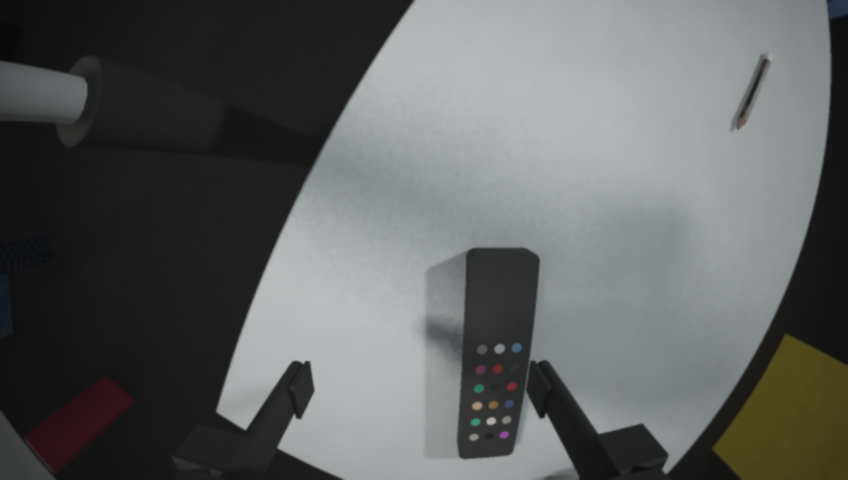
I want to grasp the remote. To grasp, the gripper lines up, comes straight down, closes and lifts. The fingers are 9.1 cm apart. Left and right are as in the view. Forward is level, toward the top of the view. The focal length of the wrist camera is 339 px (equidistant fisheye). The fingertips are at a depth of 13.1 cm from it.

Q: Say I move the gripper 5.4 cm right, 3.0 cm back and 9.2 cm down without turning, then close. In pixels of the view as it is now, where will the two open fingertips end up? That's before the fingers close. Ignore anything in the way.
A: [433, 343] and [557, 338]

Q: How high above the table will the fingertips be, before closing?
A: 0.7 cm

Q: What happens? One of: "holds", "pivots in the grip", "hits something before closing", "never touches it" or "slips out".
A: holds
